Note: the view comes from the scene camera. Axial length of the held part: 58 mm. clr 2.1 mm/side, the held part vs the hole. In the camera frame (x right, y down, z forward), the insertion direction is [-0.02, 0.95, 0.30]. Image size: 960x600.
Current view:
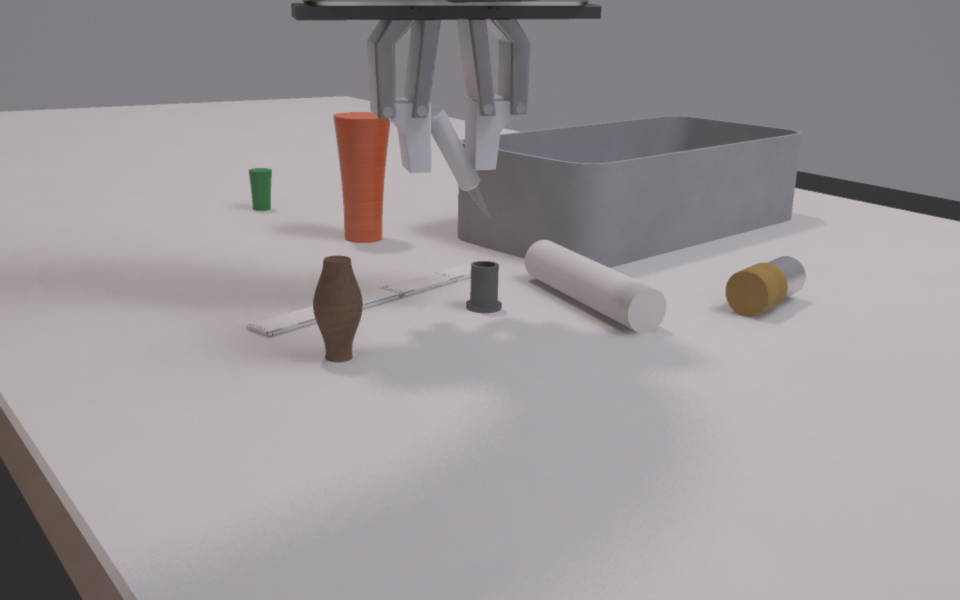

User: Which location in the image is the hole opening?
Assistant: (484, 264)

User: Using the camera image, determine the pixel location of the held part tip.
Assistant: (488, 217)

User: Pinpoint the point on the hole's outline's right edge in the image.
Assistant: (495, 264)

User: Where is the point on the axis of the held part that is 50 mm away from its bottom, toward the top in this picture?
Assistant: (441, 128)

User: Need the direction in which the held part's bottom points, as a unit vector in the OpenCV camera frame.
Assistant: [0.42, 0.76, 0.50]

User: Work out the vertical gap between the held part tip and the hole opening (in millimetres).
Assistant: 23.1 mm

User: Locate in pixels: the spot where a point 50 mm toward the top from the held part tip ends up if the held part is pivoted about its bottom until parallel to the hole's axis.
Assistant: (491, 110)

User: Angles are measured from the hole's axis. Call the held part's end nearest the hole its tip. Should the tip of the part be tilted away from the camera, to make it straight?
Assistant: No

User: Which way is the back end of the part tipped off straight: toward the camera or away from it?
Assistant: The back end is tipped toward the camera.

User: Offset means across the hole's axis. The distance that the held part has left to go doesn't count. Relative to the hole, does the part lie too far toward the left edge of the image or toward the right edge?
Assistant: It lies too far toward the right edge.

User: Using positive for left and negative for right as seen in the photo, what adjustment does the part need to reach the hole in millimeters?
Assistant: +0.9 mm
